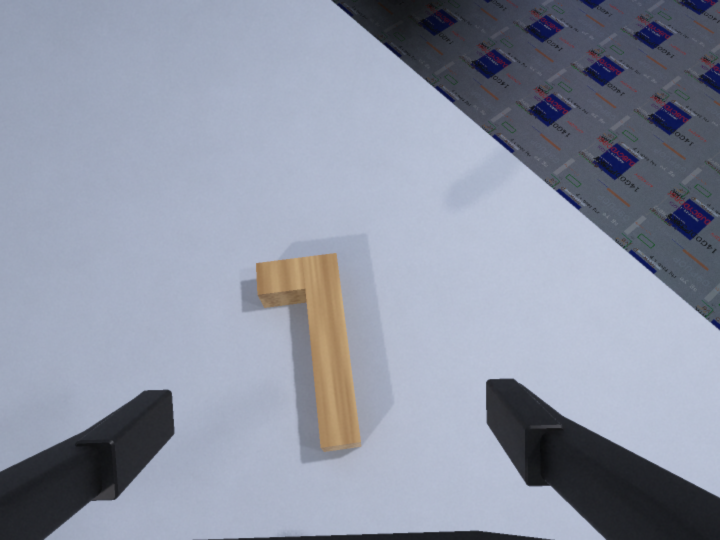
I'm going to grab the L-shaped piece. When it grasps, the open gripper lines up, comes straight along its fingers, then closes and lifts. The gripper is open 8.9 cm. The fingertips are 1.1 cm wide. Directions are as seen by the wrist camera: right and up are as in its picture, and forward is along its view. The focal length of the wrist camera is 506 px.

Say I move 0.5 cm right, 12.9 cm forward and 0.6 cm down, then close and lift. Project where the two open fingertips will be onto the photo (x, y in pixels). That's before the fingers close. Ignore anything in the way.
[271, 355] and [435, 350]

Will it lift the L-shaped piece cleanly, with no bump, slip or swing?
Yes
